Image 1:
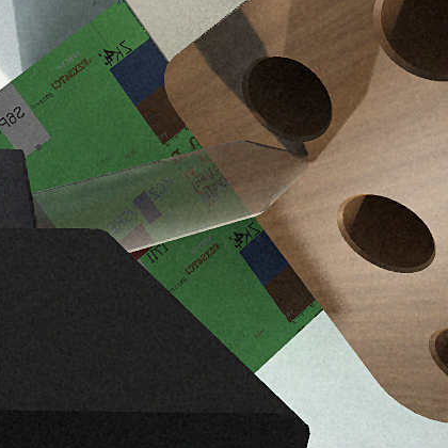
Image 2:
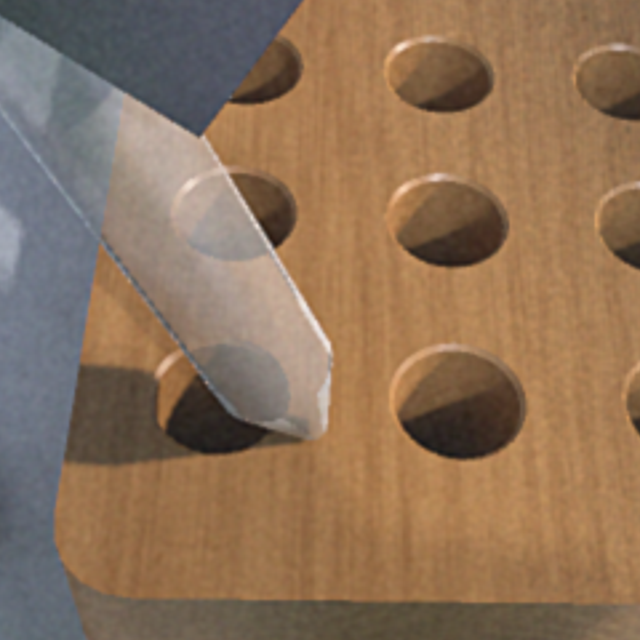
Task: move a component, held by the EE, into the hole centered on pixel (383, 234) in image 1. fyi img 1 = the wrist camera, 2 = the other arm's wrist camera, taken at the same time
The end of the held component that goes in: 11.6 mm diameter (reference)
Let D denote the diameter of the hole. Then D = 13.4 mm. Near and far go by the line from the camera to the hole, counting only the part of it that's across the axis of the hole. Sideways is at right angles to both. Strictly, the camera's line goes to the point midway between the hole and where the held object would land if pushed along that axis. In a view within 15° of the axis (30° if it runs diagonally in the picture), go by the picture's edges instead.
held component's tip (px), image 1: [301, 163]
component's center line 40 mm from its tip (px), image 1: [68, 226]
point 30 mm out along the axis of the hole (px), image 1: [244, 362]
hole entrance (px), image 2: [458, 400]
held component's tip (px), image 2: [313, 427]
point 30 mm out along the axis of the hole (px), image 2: [498, 215]
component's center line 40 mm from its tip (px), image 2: [130, 158]
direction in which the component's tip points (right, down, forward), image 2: [0.31, 0.62, 0.72]
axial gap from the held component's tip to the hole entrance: 0.7 mm
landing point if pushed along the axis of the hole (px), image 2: [313, 431]
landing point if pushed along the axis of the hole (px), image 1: [304, 160]

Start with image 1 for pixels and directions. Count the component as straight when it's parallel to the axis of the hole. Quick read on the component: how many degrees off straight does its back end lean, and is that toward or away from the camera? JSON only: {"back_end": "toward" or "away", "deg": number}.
{"back_end": "toward", "deg": 11}

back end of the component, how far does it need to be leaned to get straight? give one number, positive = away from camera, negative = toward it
+11°

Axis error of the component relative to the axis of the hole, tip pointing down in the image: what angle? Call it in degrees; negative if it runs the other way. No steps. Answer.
+20

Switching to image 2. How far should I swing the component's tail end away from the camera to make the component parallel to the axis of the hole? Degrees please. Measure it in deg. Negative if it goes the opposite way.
0
